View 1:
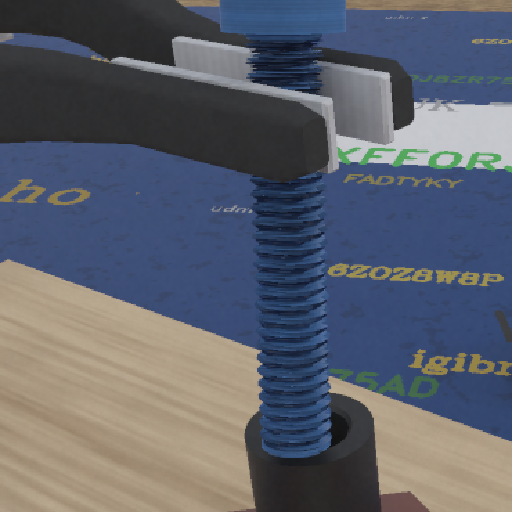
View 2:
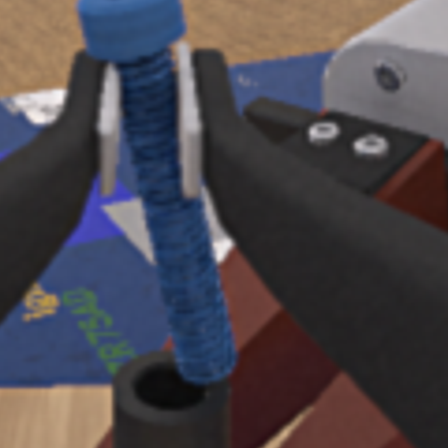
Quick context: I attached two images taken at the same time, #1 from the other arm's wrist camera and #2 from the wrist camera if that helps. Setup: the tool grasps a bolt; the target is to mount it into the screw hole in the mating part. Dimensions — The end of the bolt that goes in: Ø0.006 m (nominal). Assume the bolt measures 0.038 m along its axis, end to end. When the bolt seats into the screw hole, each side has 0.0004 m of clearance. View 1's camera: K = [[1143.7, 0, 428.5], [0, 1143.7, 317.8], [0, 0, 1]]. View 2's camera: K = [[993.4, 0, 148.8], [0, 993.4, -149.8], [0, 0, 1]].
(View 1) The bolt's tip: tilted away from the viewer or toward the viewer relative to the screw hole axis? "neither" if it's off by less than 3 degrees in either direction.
Toward
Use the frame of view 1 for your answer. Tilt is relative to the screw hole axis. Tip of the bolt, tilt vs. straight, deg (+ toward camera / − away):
12°
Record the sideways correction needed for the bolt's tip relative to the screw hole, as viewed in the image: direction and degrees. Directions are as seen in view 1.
Right, 5°
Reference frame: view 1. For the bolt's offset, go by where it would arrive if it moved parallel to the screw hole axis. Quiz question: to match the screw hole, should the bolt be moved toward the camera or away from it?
Away from it
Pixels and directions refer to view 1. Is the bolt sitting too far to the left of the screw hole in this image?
Yes
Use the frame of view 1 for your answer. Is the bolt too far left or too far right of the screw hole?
left
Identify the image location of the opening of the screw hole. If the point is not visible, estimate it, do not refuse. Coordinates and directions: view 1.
[309, 427]
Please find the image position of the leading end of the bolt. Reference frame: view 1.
[296, 445]
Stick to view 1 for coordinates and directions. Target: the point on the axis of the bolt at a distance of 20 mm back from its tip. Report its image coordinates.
[289, 208]
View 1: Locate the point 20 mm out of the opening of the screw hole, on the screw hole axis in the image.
[284, 216]
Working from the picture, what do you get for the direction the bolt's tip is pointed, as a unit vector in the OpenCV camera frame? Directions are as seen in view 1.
[-0.01, 0.96, 0.29]
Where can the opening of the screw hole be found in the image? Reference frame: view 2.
[170, 385]
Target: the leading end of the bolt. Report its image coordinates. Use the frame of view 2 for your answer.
[207, 362]
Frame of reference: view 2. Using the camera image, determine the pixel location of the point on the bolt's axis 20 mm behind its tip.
[166, 173]
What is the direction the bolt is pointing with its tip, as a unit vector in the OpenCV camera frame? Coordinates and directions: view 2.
[0.20, 0.96, 0.17]
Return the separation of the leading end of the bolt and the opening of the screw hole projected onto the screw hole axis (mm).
1
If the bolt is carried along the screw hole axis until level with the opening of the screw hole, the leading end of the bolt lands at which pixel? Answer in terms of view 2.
[207, 372]
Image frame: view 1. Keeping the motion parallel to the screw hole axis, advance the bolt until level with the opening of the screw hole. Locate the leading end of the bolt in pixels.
[297, 455]
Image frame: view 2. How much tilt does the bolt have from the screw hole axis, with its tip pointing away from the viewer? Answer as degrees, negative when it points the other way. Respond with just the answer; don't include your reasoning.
5
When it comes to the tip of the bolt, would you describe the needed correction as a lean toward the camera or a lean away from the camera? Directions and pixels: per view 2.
Toward
